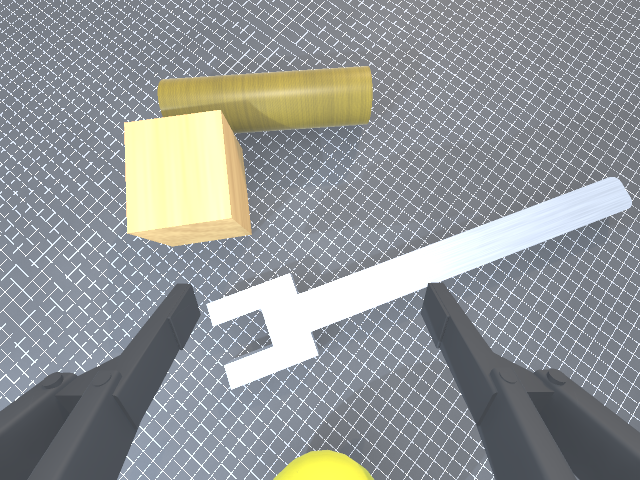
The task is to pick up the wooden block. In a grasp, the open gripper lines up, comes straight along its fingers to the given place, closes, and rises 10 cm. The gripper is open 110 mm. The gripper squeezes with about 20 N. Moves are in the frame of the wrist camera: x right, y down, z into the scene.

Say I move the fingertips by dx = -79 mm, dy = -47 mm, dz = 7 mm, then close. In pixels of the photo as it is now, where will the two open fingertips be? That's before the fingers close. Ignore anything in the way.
(47, 204) and (264, 203)

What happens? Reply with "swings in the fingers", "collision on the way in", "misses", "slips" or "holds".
misses
